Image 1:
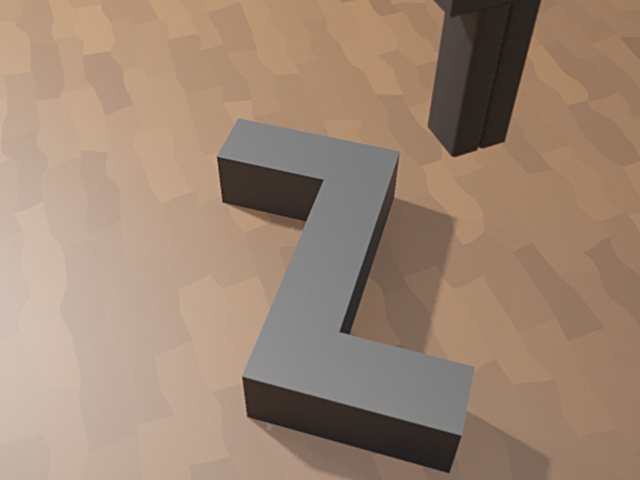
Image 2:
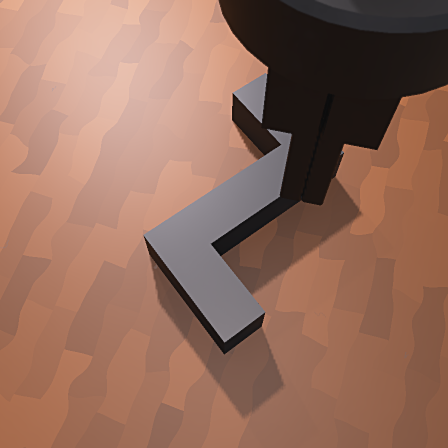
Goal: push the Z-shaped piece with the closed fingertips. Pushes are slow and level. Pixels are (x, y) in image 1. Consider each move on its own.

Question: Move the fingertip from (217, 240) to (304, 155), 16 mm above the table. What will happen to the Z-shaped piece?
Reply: It slides, and turns clockwise by about 20° (seen from above).

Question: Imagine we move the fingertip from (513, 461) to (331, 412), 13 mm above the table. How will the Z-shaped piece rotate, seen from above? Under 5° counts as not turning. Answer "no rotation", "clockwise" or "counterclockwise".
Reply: clockwise

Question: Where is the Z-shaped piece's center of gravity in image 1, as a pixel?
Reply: (330, 272)

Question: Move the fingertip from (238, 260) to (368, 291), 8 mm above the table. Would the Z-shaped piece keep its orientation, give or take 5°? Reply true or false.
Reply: true

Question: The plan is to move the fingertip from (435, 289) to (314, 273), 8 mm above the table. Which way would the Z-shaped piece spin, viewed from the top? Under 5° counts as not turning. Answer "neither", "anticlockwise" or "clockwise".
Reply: anticlockwise

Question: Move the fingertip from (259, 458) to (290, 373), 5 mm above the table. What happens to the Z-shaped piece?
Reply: It slides along with almost no turn.

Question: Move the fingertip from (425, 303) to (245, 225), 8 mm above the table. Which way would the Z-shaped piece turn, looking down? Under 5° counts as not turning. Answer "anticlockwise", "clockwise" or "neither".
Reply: anticlockwise

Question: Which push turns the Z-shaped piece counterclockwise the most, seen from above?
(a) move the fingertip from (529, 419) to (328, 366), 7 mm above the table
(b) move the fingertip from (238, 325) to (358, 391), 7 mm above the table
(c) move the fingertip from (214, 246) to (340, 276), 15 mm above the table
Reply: (b)

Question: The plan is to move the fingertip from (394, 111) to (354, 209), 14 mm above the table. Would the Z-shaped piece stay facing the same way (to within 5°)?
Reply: Yes.

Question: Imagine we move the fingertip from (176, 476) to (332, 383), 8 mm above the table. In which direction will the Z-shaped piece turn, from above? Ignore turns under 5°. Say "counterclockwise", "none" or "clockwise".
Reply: counterclockwise

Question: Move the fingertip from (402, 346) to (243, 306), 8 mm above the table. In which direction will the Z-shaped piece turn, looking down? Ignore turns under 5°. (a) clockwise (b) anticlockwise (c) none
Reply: a

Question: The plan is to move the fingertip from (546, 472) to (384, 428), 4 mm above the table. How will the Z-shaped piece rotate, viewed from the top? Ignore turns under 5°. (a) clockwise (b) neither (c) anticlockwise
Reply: a

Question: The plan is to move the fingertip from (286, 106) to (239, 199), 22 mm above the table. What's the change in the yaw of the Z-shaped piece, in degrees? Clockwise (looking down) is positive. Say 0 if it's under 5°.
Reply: -20
